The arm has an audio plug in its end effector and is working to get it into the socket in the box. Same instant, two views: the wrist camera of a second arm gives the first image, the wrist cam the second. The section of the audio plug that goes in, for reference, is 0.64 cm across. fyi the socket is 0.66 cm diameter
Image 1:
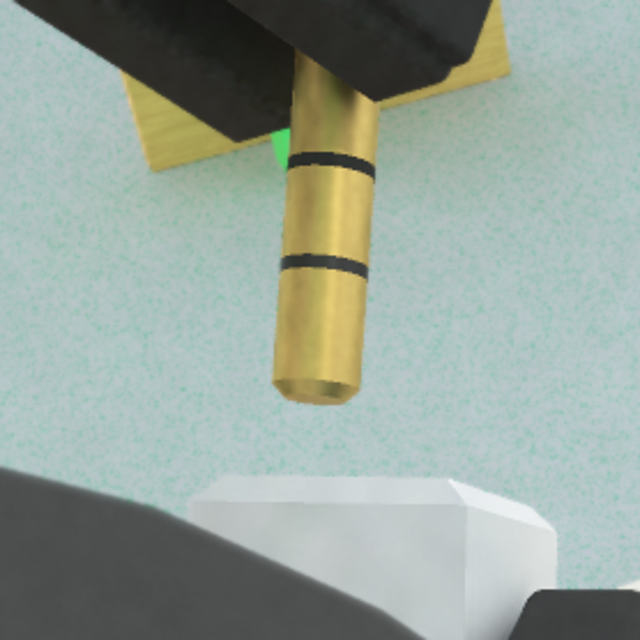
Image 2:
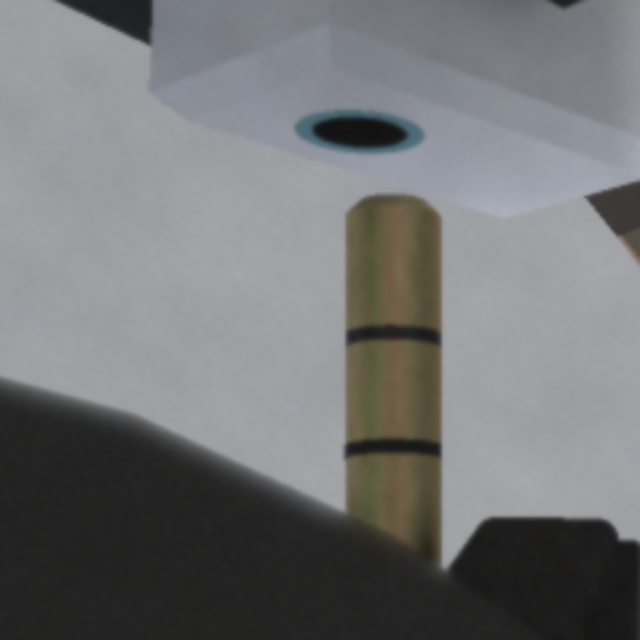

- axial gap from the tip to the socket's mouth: 6 mm
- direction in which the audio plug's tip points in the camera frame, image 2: [-0.02, -0.99, 0.12]
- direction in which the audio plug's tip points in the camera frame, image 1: [-0.05, 0.99, -0.09]
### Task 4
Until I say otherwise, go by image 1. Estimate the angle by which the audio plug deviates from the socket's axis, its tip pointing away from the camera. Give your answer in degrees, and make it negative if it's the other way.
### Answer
-3
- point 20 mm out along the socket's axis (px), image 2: (350, 414)
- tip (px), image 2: (393, 202)
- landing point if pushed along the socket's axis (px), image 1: (312, 485)
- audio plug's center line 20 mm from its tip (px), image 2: (393, 497)
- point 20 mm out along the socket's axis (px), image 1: (387, 213)
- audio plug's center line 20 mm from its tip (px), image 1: (334, 131)
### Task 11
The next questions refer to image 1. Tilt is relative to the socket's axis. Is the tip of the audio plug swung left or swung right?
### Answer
It's swung left.
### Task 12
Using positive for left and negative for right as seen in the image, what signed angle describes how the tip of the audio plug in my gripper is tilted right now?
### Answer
2°
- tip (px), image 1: (315, 399)
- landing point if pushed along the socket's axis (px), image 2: (396, 113)
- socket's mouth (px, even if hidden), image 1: (379, 486)
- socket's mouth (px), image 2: (359, 132)
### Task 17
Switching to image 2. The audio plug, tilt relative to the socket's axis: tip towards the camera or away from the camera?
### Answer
towards
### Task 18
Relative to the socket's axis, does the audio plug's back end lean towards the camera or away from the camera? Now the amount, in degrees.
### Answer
away, 3 deg
